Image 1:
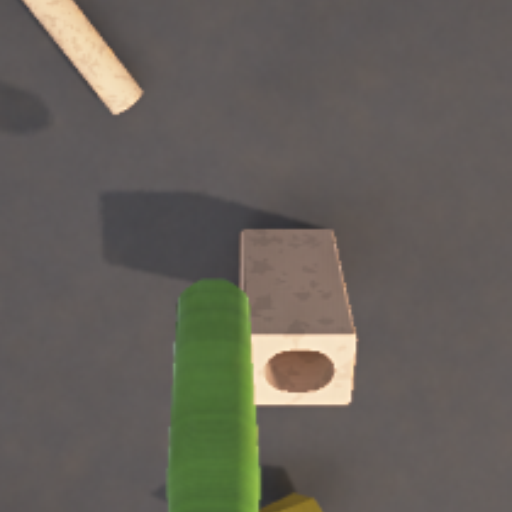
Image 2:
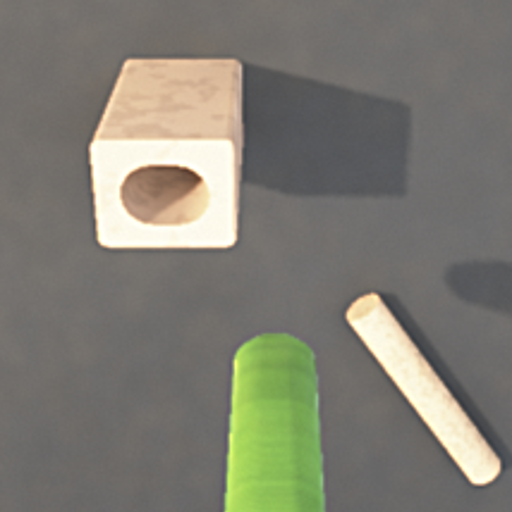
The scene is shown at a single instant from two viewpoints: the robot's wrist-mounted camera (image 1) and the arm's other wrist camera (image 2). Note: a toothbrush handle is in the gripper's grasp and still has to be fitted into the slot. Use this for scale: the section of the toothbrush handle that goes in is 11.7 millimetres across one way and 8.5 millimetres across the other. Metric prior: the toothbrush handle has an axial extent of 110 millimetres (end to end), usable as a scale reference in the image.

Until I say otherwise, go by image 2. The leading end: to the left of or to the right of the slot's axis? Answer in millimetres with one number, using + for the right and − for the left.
18.1
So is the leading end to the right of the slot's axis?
Yes
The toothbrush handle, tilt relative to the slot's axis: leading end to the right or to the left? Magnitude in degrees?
0°
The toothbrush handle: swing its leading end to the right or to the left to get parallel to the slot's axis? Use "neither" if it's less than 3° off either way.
neither
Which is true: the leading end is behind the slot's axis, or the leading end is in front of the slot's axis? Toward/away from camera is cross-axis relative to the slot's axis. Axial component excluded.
Behind
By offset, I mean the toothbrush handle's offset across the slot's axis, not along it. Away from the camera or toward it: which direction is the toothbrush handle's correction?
Toward the camera.
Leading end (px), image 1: (213, 291)
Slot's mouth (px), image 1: (299, 371)
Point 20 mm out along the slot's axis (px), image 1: (309, 449)
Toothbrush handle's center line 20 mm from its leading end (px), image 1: (213, 368)
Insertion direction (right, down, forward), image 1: [0.00, -0.50, 0.86]
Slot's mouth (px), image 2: (164, 195)
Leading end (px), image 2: (275, 347)
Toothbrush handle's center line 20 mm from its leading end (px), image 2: (275, 431)
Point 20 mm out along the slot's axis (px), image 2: (150, 262)
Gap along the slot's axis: 6.2 mm
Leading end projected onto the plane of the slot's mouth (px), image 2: (275, 325)
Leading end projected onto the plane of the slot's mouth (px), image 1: (213, 270)
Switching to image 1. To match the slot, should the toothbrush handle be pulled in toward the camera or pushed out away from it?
Pushed out
